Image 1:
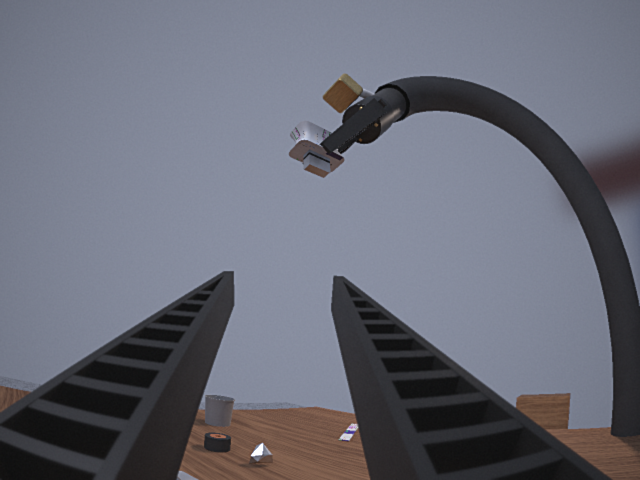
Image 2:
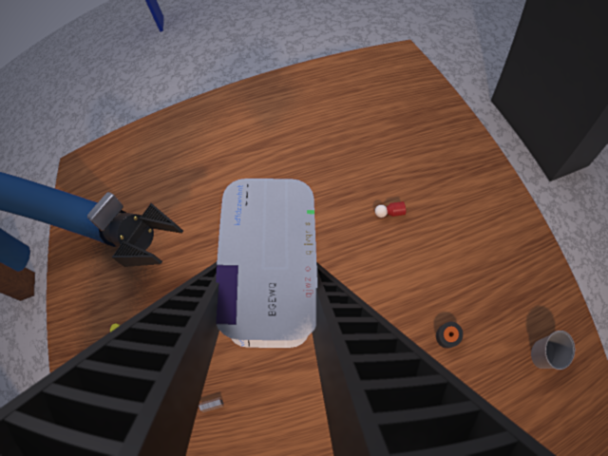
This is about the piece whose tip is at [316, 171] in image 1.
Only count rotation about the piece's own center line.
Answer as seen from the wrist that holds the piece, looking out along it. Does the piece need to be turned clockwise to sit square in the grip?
yes

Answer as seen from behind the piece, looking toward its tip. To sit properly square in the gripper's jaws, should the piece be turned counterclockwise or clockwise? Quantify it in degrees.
1.9° clockwise

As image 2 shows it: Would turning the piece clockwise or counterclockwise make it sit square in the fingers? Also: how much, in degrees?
1.9° clockwise
